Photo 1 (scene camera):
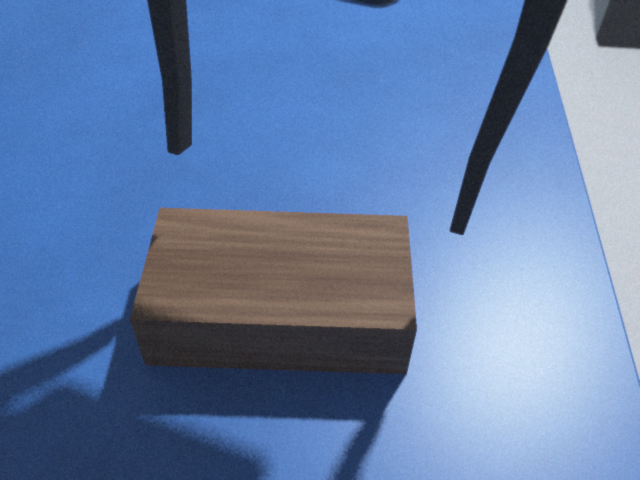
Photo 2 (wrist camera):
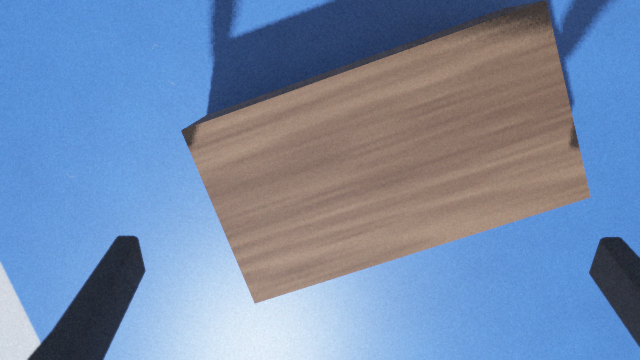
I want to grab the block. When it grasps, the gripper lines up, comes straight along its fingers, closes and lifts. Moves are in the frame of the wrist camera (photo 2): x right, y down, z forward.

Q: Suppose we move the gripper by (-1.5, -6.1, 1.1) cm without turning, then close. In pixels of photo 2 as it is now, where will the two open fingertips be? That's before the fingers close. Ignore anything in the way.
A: (99, 20) and (512, 19)

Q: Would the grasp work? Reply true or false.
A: false

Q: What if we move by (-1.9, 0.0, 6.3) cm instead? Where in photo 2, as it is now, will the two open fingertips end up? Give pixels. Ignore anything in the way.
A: (149, 229) and (449, 230)

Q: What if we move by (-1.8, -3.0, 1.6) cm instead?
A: (96, 136) and (498, 136)

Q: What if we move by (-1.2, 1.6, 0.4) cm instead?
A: (100, 315) and (536, 317)

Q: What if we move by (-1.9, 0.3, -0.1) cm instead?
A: (62, 267) and (519, 269)

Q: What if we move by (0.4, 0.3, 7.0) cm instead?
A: (216, 235) and (506, 236)
